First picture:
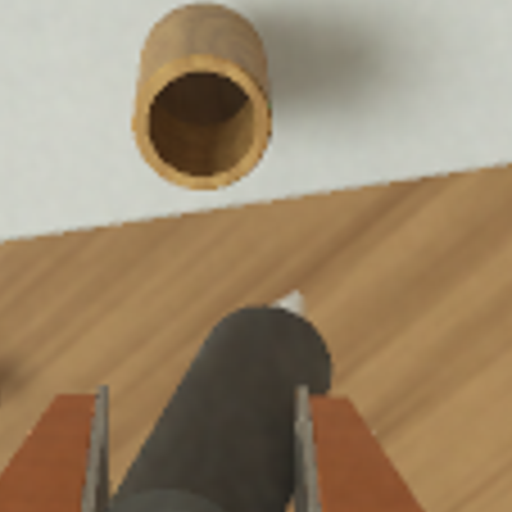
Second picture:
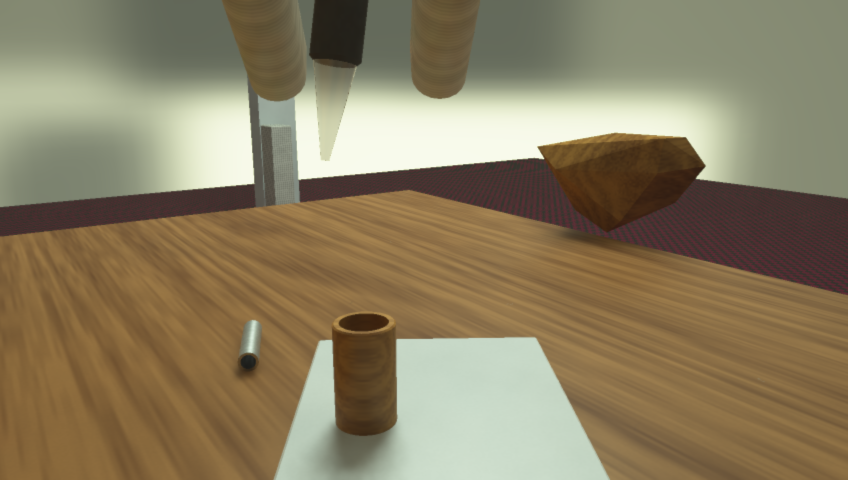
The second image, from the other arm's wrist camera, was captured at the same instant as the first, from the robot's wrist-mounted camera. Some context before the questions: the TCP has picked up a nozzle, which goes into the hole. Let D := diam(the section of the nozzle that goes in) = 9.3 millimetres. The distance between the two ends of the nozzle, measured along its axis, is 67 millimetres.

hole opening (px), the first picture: (202, 124)
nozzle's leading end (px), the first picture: (296, 302)
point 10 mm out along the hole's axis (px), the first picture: (201, 150)
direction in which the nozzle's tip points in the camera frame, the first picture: [0.16, -0.29, 0.94]
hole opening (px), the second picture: (363, 322)
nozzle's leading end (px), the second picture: (324, 160)
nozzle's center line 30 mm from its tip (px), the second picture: (339, 20)
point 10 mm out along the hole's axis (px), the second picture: (362, 283)
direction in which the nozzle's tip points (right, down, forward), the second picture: [-0.12, 0.99, 0.10]
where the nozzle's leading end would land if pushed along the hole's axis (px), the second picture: (331, 335)
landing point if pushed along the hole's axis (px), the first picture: (282, 172)
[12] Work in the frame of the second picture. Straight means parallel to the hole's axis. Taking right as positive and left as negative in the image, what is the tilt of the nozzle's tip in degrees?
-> -8.0°
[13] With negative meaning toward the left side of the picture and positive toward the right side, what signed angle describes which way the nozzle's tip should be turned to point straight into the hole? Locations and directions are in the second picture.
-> +8.0°
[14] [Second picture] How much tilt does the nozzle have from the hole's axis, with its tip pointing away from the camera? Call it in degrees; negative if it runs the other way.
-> -7.5
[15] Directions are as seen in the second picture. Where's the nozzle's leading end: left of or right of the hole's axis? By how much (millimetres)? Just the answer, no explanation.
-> left, 7.7 mm
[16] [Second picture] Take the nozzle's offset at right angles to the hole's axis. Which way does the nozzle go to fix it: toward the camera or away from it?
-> Away from the camera, 7.4 mm.
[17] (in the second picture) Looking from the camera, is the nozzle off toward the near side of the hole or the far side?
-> Near side
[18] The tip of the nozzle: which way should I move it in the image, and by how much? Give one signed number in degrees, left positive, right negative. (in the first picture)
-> 8.9°
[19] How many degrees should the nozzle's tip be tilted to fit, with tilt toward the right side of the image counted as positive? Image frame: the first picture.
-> -8.9°
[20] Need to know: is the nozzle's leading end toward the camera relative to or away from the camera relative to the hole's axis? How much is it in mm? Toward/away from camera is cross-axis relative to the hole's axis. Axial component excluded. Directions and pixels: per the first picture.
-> away, 6.1 mm
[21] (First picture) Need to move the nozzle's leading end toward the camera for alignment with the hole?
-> yes
